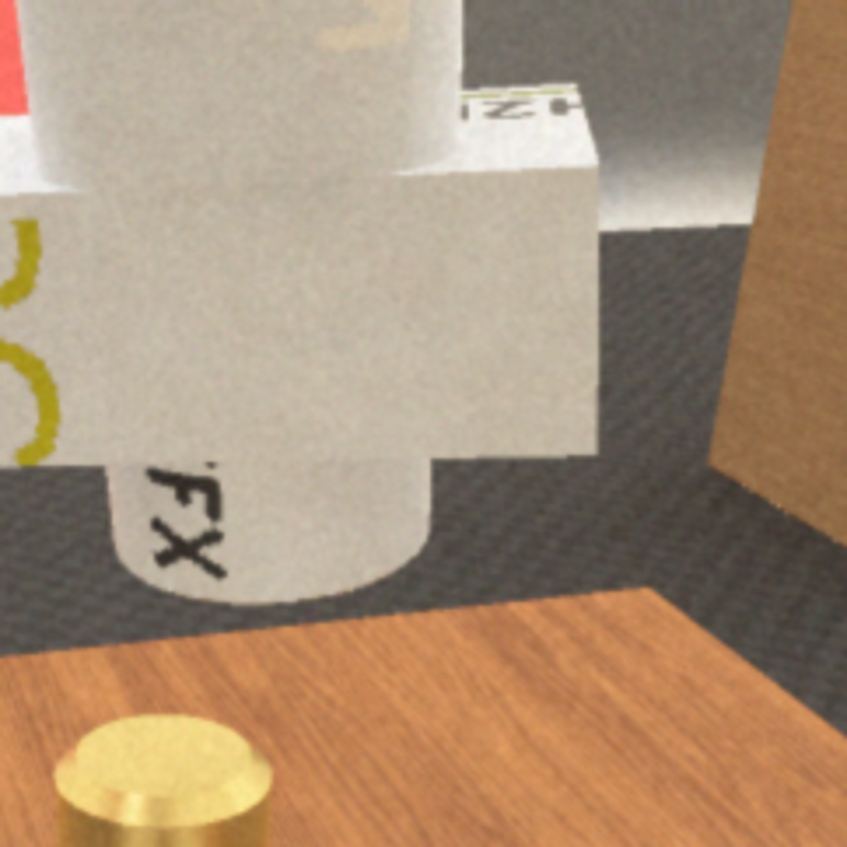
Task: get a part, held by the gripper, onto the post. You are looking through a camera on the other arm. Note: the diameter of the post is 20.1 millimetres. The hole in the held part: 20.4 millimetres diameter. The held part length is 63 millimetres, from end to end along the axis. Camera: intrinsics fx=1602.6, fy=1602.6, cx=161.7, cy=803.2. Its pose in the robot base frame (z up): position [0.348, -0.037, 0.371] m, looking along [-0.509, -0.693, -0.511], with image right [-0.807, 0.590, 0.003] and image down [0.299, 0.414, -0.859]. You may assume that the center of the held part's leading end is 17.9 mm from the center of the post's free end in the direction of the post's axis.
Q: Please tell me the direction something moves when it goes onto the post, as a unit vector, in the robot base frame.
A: [0.02, 0.02, -1.00]
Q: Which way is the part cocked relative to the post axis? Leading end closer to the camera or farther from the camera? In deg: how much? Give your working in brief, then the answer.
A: If it were straight, the part would be seen about 70° from end-on
It's seen about 65° from end-on
Its back end leans 70 - 65 = 5° closer to the camera, so its leading end points farther from the camera
Answer: farther, 5 degrees
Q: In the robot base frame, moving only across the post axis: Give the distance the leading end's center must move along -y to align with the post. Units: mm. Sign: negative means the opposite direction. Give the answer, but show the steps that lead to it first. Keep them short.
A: Move right ≈ -9.4 mm, along [-0.78, 0.62, 0.00]
Move farther from the camera ≈ -10.0 mm, along [-0.62, -0.78, -0.03]
y: -9.4 × 0.62 + -10.0 × -0.78 = 2.0 mm
Answer: -2.0
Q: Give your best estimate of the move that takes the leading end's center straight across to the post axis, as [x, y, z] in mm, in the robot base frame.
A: [13.6, 2.0, 0.3]
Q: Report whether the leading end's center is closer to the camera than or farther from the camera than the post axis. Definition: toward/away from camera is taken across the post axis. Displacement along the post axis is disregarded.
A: farther
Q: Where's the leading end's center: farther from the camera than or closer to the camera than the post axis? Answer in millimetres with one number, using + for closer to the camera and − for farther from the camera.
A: -10.0
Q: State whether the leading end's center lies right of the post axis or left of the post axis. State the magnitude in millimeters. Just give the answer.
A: right, 9.4 mm
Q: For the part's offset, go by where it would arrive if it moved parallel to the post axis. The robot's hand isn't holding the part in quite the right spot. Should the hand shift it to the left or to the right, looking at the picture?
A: It should shift it to the left.
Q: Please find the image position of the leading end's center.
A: (270, 532)
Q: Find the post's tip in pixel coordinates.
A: (163, 753)
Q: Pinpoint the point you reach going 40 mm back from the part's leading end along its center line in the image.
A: (248, 59)
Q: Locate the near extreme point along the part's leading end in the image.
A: (274, 604)
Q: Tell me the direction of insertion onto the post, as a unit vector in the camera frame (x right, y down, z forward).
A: [0.00, 0.87, 0.49]
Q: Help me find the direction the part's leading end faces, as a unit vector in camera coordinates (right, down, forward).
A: [0.08, 0.82, 0.56]
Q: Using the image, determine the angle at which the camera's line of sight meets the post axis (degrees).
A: 62 degrees
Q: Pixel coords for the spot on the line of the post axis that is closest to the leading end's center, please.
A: (164, 569)
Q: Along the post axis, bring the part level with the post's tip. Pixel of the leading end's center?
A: (263, 708)
